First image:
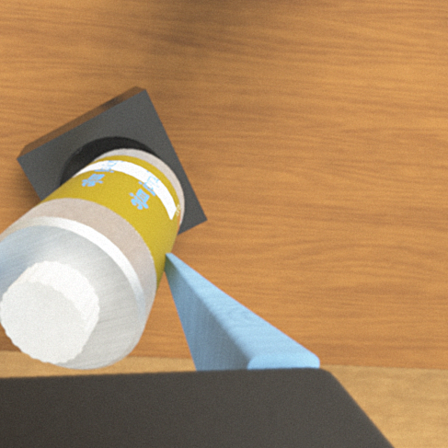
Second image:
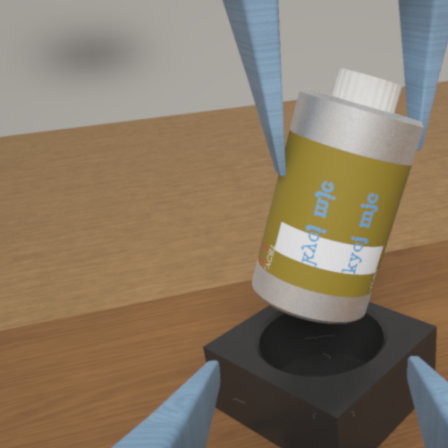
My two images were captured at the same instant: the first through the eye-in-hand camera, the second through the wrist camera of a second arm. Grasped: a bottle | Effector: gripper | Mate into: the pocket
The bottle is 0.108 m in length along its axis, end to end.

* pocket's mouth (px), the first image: [113, 193]

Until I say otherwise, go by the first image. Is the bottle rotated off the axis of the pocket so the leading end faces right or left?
right
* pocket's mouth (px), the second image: [321, 334]
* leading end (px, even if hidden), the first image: [130, 200]
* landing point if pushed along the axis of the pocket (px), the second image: [312, 341]
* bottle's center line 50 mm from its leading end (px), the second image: [335, 202]

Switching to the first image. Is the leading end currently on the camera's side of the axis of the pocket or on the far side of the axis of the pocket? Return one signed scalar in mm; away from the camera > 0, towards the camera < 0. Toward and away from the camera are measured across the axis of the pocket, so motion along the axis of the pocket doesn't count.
-1.7
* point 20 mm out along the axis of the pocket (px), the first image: [116, 204]
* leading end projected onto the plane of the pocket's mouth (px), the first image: [124, 187]

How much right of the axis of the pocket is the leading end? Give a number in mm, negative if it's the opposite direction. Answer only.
7.6

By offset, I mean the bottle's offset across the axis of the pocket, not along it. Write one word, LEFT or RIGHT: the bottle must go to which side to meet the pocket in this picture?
LEFT
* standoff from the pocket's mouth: 25.8 mm
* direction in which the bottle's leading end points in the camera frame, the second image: [-0.27, 0.92, 0.28]
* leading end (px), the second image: [308, 298]

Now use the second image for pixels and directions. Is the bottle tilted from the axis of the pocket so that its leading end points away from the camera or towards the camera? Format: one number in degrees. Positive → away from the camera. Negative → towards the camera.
-10

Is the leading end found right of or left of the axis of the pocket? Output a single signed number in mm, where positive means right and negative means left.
-4.9

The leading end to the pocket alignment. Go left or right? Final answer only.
right
